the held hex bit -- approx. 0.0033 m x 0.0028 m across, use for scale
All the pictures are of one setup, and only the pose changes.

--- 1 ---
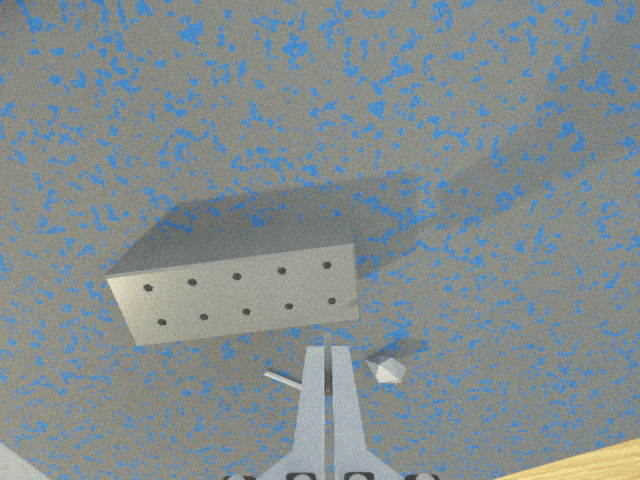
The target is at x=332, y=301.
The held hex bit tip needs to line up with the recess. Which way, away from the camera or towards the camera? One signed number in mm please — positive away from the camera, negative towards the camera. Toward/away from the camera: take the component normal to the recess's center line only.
-8.3
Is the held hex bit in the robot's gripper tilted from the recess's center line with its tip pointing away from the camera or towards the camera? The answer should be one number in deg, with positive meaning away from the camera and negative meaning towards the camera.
2.2
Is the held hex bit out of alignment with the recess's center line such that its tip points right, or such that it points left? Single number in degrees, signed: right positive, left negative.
2.0

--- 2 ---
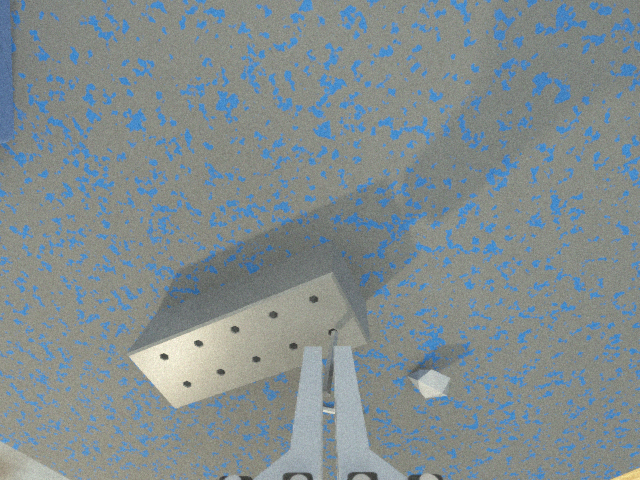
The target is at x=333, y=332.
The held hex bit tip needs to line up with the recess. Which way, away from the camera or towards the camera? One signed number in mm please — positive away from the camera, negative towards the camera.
1.3
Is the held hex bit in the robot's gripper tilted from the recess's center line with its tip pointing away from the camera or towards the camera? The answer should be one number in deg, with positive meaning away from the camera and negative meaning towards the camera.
-1.9
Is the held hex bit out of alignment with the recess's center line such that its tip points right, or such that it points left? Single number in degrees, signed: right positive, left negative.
5.2

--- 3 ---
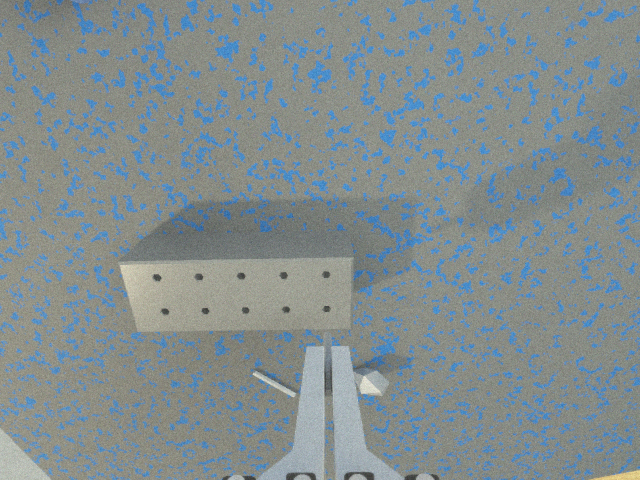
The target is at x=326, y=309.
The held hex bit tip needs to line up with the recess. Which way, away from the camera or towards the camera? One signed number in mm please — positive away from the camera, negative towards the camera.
0.0
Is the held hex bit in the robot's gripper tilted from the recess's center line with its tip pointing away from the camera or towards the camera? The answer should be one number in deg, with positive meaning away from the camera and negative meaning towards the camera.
0.0
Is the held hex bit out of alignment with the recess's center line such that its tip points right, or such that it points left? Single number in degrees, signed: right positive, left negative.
0.0

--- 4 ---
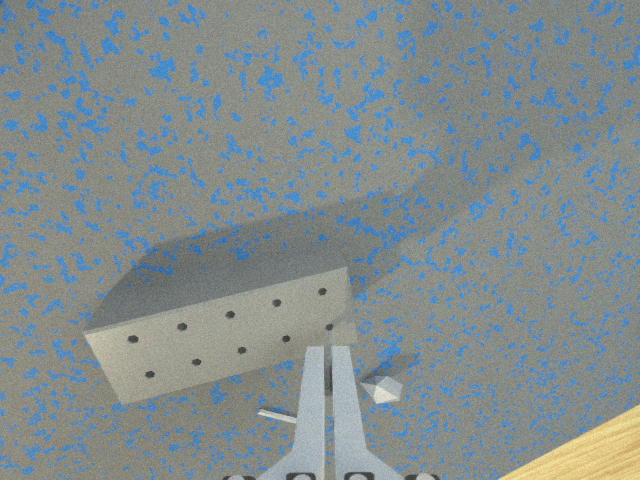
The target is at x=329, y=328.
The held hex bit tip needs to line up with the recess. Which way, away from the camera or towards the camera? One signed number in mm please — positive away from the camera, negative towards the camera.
-0.1
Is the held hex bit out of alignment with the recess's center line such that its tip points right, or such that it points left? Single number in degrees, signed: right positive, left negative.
11.1

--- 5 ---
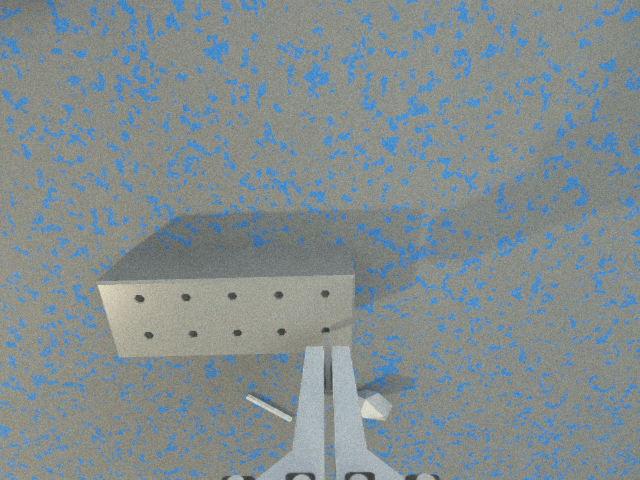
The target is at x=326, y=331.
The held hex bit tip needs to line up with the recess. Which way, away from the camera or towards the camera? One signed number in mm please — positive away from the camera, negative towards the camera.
0.1
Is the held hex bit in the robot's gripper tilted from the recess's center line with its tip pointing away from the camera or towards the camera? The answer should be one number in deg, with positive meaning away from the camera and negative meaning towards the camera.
0.0
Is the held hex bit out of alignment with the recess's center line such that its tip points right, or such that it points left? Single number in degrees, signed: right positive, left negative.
0.0

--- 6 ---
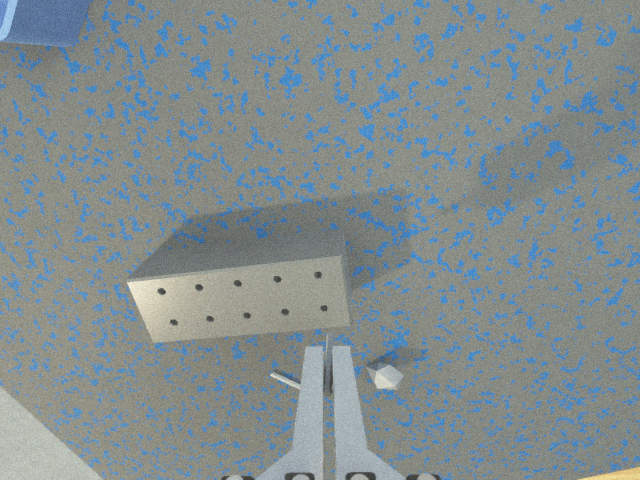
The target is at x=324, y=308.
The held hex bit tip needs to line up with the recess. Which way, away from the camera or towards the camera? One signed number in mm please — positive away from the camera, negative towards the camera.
1.6
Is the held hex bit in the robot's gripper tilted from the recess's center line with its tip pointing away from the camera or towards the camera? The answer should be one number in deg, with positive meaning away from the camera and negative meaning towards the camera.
0.8
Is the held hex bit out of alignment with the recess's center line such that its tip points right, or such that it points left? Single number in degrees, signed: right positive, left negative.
0.2

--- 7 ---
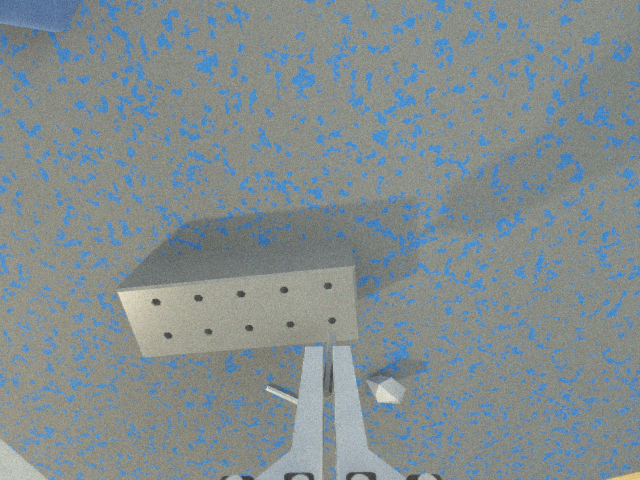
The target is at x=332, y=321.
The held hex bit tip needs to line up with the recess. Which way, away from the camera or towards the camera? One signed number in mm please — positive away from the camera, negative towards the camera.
1.6
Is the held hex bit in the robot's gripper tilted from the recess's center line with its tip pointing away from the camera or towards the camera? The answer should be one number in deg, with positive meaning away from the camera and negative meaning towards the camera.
-0.7
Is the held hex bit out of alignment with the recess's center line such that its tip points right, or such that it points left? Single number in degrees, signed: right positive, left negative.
4.9

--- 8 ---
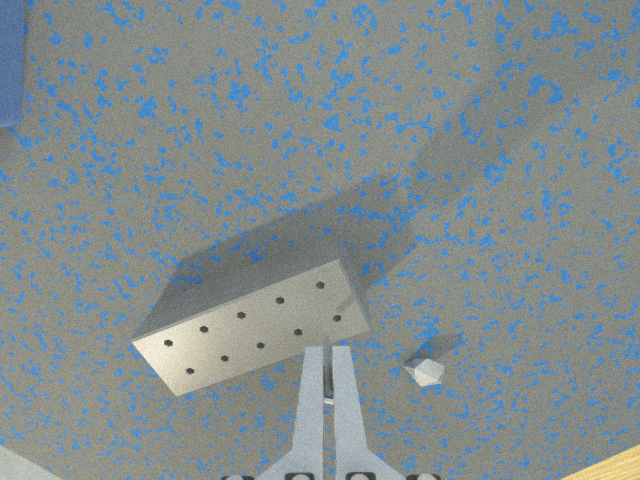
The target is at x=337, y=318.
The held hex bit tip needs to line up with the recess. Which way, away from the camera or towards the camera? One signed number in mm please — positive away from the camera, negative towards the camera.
-2.4
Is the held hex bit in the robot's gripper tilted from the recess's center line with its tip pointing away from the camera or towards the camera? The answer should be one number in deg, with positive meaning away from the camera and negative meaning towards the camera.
2.4
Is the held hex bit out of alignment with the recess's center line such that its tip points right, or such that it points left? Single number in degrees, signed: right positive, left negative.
-2.4
